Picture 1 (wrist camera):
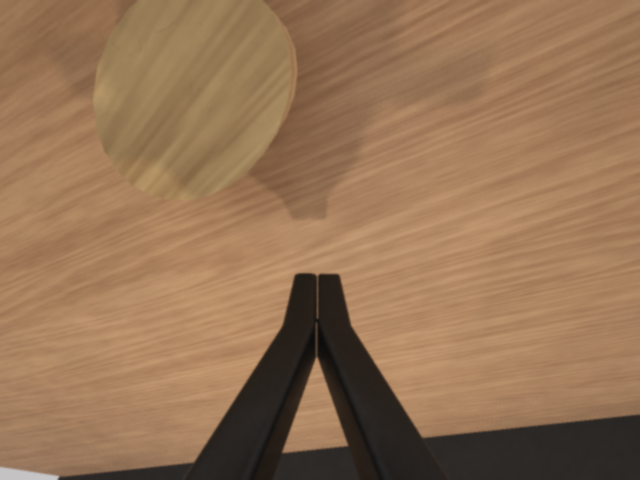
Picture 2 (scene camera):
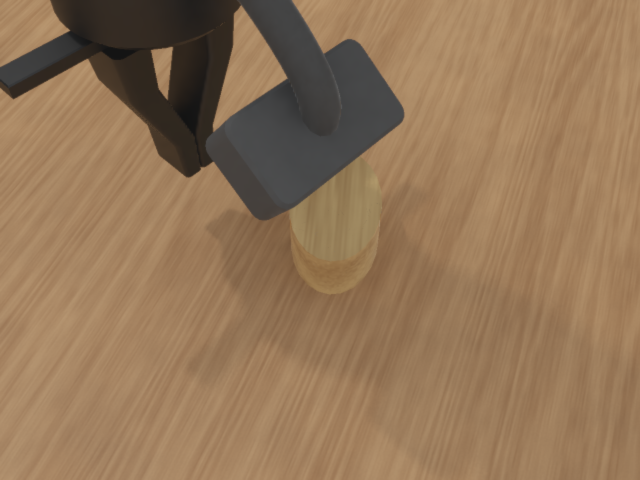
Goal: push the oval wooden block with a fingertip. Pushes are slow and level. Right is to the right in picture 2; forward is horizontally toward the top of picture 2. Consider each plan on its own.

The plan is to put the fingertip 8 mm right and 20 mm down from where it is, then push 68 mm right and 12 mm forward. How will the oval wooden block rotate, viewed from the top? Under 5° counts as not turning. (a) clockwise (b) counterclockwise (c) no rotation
a

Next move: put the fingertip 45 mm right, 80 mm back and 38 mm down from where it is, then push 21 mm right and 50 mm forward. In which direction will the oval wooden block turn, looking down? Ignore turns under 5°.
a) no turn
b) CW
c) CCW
a

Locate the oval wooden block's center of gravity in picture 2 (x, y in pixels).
(335, 219)

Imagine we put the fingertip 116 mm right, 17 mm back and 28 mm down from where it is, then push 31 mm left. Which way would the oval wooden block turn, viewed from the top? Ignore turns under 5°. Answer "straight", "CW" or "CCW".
straight

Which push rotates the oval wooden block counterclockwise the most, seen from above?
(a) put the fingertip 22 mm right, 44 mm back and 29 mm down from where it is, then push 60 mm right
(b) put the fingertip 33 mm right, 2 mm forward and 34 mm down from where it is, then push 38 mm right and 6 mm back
(a)
